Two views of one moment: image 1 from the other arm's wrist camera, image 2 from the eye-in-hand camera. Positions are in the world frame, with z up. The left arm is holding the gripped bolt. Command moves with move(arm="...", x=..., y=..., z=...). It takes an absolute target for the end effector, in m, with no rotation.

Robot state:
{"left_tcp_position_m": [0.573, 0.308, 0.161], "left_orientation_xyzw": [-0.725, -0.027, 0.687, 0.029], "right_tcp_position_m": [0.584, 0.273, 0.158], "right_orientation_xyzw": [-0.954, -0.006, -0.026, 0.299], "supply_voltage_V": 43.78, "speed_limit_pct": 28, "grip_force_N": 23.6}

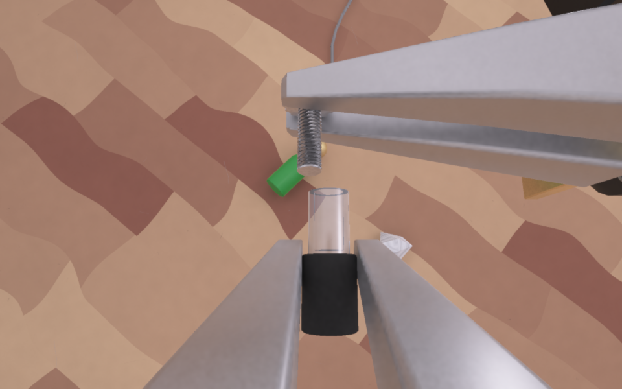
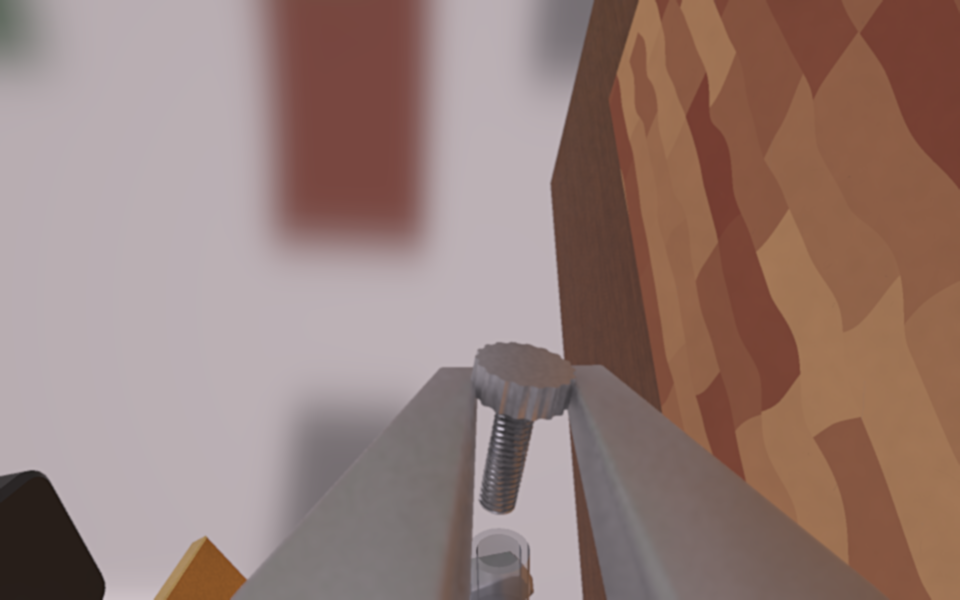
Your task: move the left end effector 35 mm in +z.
move(arm="left", x=0.573, y=0.308, z=0.196)
